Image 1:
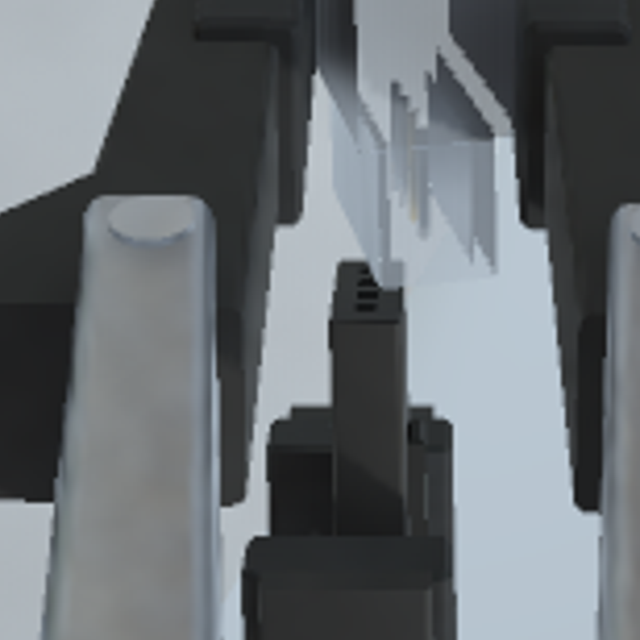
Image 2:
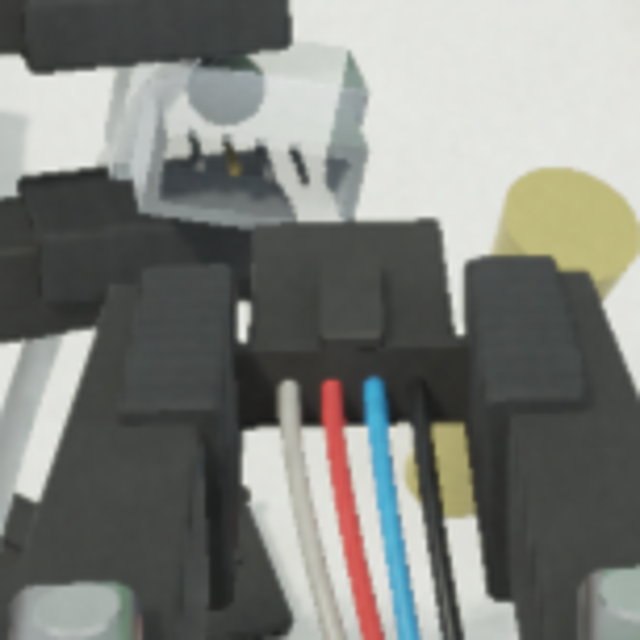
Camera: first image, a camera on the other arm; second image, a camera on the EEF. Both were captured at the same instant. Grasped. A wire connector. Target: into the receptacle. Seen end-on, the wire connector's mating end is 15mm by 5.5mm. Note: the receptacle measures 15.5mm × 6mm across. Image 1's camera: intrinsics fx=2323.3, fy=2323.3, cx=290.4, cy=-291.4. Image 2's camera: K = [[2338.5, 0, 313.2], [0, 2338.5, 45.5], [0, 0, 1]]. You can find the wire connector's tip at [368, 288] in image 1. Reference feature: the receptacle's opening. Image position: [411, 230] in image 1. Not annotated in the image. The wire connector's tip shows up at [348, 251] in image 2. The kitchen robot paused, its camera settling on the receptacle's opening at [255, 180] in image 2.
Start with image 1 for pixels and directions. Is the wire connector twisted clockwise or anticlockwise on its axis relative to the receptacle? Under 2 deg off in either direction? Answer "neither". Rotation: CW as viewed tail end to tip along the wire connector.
anticlockwise
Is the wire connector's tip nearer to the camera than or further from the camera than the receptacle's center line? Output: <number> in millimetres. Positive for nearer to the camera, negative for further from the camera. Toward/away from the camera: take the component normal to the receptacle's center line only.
-6.7
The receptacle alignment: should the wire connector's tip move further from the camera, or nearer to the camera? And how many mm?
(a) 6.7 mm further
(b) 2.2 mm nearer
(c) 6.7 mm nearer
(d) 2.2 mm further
c
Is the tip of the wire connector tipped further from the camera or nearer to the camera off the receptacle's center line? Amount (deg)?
further, 7.8 deg
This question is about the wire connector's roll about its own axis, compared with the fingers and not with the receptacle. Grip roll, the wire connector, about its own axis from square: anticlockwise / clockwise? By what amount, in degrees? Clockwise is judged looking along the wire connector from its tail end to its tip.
0.0 deg
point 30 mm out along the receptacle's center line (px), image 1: [419, 591]
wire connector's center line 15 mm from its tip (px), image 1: [373, 475]
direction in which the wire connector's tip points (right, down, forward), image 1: [-0.03, -1.00, -0.07]
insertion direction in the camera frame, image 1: [-0.03, -0.98, -0.21]
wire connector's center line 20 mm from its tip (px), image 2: [352, 358]
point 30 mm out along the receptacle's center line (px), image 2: [302, 331]
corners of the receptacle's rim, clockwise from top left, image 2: [169, 133], [353, 160], [338, 227], [156, 201]
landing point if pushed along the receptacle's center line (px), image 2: [334, 215]
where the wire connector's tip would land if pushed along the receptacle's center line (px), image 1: [365, 194]
